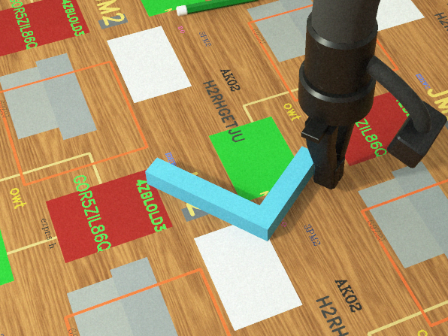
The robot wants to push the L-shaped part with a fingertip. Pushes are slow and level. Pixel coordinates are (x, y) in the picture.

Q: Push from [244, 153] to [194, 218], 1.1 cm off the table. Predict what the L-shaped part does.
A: It slides, and turns counterclockwise by about 20° (seen from above).
